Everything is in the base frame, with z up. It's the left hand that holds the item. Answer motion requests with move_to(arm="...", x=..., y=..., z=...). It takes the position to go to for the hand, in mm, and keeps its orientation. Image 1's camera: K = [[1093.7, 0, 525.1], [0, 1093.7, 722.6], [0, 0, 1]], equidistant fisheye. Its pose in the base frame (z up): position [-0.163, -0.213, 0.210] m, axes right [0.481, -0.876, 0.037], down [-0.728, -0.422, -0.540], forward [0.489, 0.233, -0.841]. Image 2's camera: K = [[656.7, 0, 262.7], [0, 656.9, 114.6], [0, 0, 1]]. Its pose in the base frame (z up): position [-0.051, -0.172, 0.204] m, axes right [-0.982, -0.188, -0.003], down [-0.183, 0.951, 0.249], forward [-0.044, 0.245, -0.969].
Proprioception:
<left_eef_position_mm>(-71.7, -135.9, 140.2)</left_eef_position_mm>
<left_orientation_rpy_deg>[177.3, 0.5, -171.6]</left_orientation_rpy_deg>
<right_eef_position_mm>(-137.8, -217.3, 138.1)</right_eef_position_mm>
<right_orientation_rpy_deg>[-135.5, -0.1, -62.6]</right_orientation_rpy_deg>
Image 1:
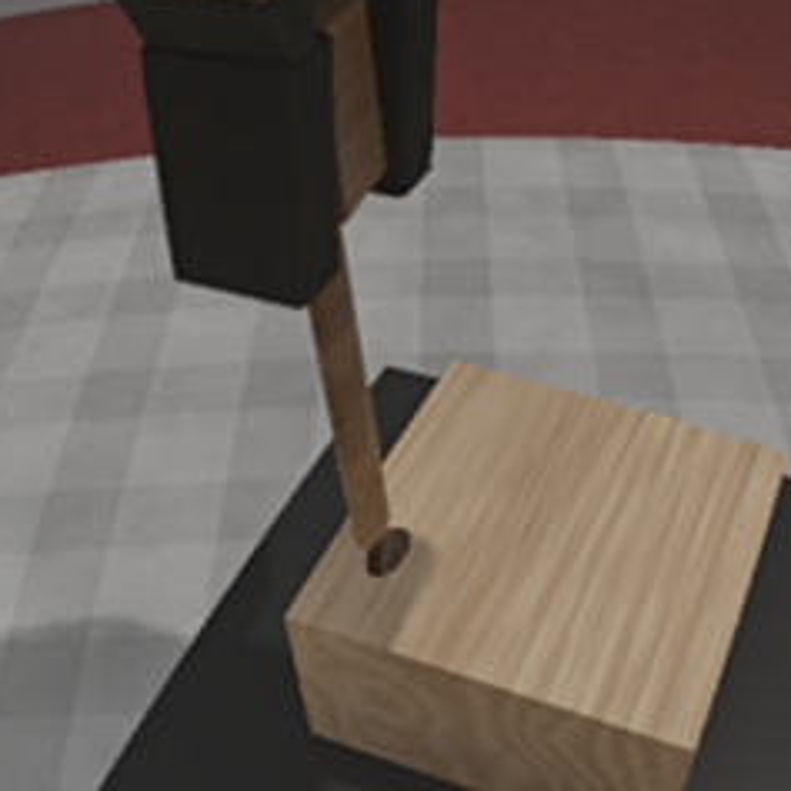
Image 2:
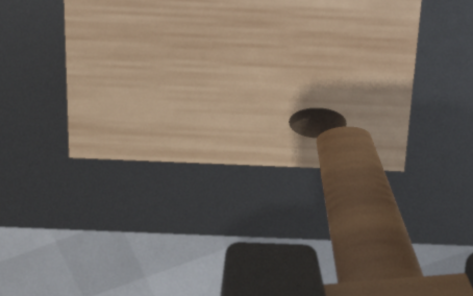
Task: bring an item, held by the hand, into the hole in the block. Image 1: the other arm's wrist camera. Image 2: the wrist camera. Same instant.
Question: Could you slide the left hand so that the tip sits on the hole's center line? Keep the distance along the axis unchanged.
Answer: move_to(arm="left", x=-67.7, y=-135.4, z=140.2)

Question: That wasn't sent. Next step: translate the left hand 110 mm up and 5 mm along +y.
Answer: move_to(arm="left", x=-71.7, y=-130.9, z=250.2)
